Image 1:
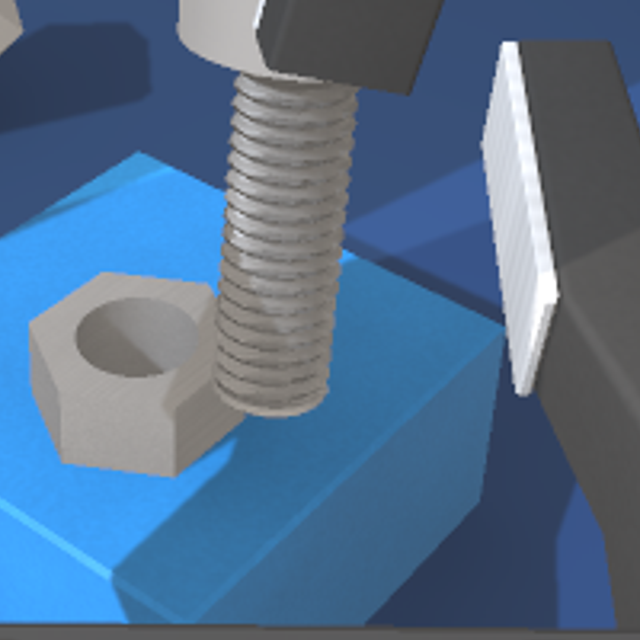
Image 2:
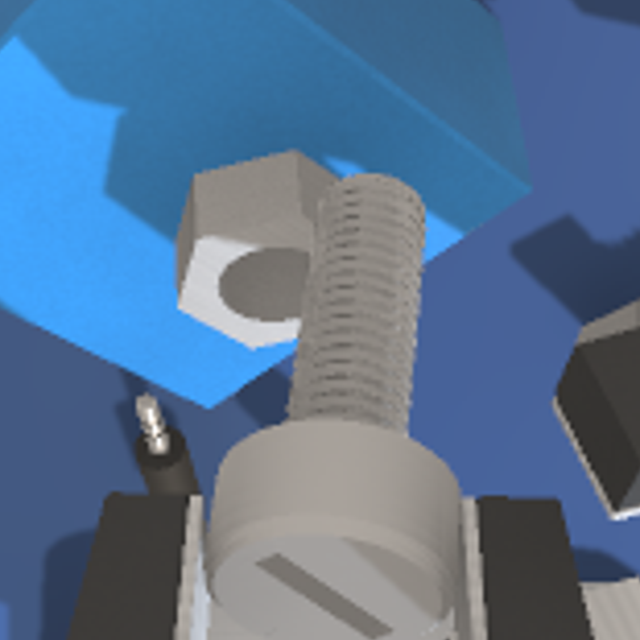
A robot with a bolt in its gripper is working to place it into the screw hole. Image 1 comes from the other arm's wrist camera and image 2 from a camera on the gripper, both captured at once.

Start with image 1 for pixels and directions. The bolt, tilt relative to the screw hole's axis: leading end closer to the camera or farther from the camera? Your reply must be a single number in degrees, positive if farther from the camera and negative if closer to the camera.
-10

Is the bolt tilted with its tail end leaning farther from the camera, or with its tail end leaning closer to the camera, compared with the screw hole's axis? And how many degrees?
farther, 10 degrees

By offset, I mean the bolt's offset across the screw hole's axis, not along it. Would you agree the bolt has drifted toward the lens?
Yes

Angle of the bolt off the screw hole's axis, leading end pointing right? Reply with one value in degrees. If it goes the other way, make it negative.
-3
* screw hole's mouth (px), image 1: (137, 336)
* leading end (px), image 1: (268, 388)
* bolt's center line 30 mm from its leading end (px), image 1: (294, 111)
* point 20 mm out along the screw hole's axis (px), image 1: (136, 179)
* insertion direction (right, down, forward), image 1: [-0.02, 0.85, 0.53]
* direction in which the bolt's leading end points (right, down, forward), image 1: [-0.07, 0.93, 0.37]
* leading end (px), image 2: (372, 212)
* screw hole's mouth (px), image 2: (275, 285)
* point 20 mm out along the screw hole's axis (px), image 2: (286, 430)
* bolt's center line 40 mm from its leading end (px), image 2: (335, 520)
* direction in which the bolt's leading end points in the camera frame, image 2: [0.10, -0.84, 0.53]
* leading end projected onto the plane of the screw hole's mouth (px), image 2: (371, 204)
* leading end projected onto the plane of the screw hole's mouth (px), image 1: (267, 397)

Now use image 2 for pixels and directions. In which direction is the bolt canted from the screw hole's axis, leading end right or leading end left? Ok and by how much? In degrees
right, 10 degrees

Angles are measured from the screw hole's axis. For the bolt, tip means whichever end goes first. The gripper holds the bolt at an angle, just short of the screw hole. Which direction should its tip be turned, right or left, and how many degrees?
Left, 10 degrees
